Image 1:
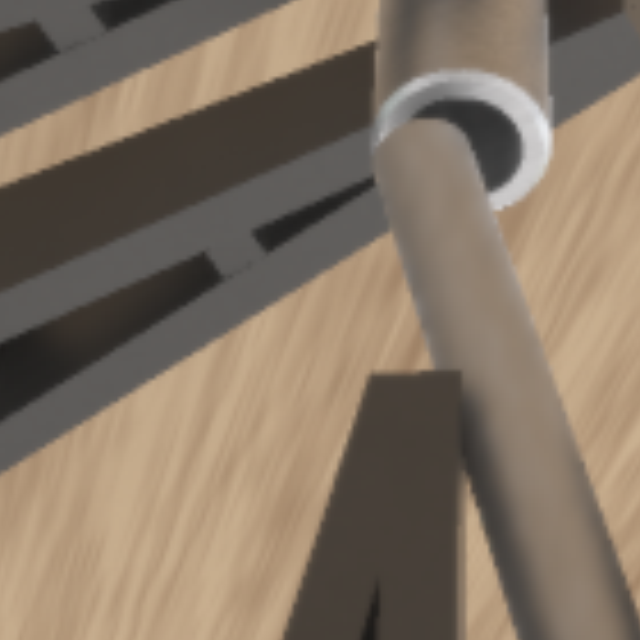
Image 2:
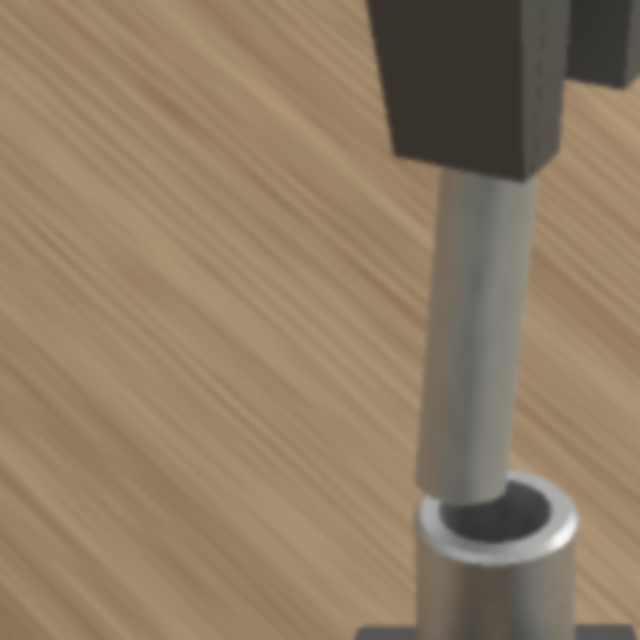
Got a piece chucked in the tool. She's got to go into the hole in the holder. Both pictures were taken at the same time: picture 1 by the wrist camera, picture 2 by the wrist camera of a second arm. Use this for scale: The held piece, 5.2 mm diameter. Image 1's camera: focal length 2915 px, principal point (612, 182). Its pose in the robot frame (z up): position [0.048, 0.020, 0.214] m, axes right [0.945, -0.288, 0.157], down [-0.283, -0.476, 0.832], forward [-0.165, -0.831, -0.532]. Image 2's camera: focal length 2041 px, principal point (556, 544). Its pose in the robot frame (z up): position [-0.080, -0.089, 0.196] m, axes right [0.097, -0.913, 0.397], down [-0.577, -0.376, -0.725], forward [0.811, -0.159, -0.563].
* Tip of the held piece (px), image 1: (420, 157)
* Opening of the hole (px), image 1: (461, 149)
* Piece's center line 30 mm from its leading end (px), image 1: (551, 548)
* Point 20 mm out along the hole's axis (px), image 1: (457, 395)
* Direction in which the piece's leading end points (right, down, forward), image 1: [-0.24, -0.57, 0.79]
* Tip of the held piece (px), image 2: (459, 488)
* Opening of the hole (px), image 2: (495, 510)
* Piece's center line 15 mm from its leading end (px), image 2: (483, 230)
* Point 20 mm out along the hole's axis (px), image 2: (493, 191)
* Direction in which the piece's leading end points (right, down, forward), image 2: [-0.10, 0.90, 0.42]
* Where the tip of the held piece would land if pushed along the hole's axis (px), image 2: (460, 523)
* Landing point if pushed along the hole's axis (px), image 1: (421, 130)
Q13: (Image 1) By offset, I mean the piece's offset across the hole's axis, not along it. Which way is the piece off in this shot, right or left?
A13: It's off to the left.
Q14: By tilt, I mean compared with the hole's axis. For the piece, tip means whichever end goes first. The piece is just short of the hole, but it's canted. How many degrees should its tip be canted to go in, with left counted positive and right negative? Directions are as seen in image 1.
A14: -12°
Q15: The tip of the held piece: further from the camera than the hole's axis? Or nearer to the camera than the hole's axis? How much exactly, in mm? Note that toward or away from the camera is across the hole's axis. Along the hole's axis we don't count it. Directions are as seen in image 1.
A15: Nearer, 1.1 mm
